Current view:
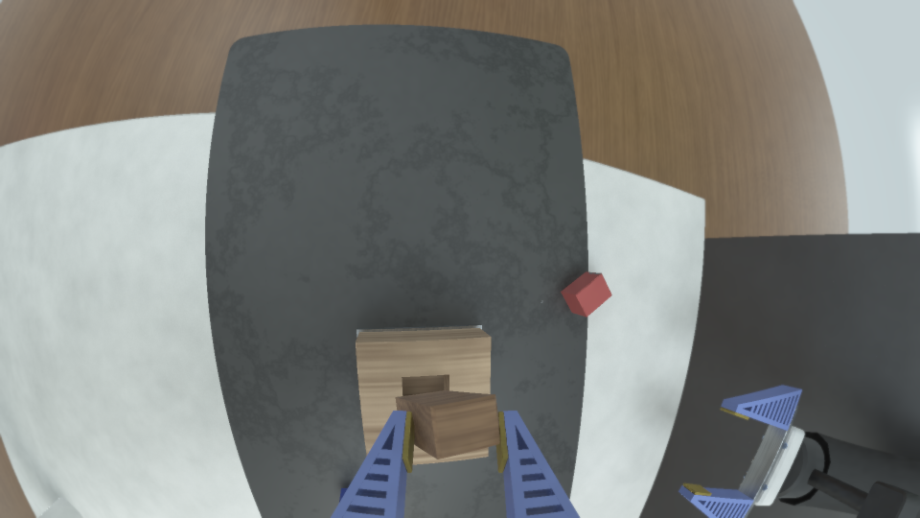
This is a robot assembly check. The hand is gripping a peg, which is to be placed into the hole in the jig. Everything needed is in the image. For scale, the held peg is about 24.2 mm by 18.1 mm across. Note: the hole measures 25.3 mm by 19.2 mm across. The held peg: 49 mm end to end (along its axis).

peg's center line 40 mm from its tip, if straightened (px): (434, 460)
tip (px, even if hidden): (422, 412)
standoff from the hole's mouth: 25.4 mm
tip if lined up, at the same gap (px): (432, 413)
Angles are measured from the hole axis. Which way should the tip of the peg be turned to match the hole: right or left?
Right
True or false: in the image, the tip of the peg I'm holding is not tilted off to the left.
False
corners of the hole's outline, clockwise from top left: (401, 377), (449, 374), (449, 406), (403, 409)
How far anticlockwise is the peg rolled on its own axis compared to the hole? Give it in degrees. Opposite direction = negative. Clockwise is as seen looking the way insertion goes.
1
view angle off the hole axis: 24°
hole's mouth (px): (426, 392)
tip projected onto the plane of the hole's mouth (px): (417, 391)
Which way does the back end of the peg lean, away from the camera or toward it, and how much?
Toward the camera, 17 degrees.
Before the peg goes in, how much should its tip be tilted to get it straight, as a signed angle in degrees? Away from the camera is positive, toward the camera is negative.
-17°
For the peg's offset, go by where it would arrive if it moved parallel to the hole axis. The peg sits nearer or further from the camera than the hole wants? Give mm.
Nearer, 1.7 mm.
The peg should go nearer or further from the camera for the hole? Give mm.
Further, 1.7 mm.
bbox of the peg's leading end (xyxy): [397, 393, 446, 432]
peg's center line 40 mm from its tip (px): (457, 423)
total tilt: 23°
